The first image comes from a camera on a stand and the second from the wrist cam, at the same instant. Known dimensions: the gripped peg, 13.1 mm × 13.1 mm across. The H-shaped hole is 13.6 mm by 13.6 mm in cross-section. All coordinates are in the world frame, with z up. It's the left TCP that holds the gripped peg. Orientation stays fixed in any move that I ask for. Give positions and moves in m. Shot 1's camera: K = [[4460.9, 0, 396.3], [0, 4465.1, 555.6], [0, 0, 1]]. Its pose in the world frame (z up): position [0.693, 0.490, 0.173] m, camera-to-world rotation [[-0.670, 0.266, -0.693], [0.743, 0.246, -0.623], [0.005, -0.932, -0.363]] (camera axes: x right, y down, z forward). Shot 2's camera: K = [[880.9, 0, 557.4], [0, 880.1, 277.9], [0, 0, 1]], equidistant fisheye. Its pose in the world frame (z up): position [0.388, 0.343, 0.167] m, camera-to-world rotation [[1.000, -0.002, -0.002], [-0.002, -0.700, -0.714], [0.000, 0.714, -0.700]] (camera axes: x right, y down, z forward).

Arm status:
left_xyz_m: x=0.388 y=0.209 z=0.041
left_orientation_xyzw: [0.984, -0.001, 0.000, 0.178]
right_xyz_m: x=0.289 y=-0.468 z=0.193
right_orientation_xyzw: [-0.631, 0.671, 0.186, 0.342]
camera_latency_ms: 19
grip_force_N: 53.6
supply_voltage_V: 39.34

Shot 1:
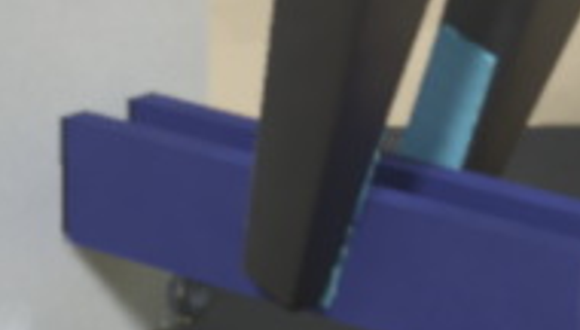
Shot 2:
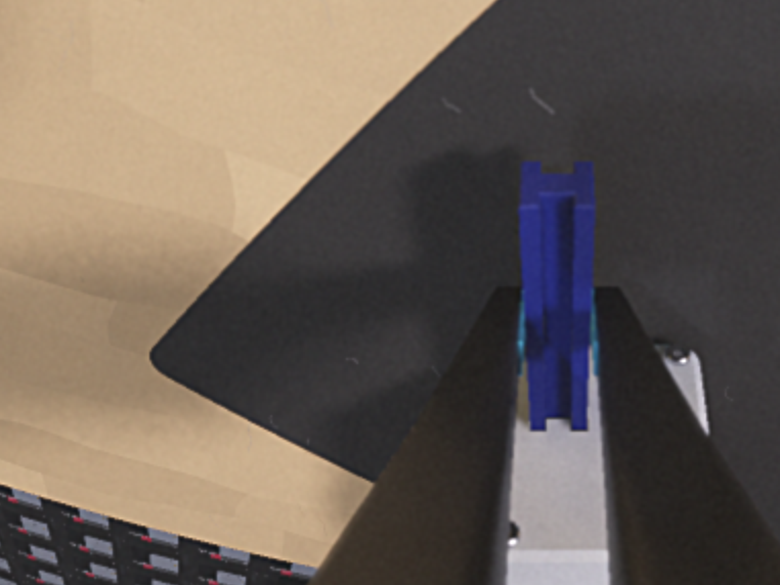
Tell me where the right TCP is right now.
x=0.289 y=-0.468 z=0.193
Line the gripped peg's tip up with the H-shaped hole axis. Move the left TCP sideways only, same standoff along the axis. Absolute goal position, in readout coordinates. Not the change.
x=0.388 y=0.209 z=0.041
